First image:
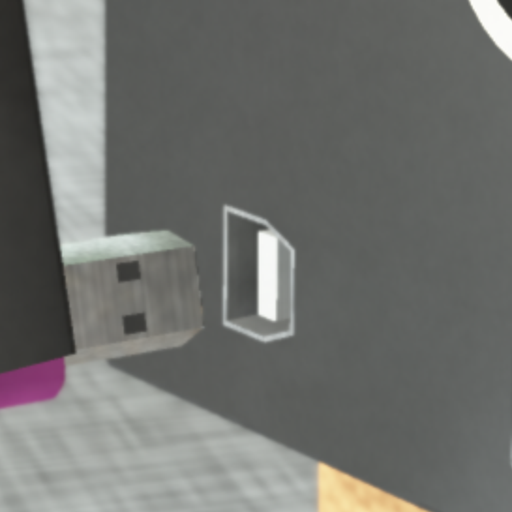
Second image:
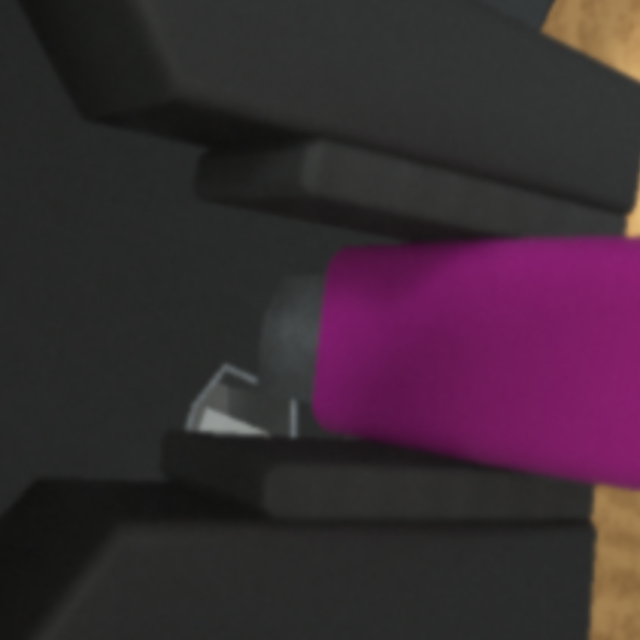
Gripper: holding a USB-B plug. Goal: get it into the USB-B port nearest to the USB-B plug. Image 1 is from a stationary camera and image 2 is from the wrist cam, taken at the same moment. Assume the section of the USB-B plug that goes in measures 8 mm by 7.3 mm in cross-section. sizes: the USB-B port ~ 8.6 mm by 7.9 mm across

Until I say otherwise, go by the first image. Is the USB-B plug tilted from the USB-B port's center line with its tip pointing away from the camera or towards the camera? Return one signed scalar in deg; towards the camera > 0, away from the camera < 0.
-1
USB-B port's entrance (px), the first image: x=258, y=278
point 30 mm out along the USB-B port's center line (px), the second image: x=464, y=495
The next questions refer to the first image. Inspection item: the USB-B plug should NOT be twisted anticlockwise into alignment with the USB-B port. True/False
True
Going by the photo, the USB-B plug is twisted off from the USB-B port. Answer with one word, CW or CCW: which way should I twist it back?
CW
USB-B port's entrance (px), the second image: x=241, y=438
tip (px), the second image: x=313, y=339
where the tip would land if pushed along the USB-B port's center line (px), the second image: x=236, y=330
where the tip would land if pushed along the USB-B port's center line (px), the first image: x=315, y=257
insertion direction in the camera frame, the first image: [0.72, -0.11, 0.68]
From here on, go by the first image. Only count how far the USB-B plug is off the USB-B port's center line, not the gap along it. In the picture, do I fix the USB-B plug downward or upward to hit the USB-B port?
Fix it downward in the picture.
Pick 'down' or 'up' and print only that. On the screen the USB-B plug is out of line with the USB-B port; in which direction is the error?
up
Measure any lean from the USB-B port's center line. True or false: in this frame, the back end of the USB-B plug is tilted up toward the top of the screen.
True
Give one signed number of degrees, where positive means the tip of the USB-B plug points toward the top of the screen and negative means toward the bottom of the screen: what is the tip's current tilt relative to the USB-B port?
-2
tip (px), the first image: x=171, y=288
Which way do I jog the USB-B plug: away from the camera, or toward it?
away
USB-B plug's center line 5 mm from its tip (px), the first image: x=110, y=297
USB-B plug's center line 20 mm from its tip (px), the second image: x=473, y=352
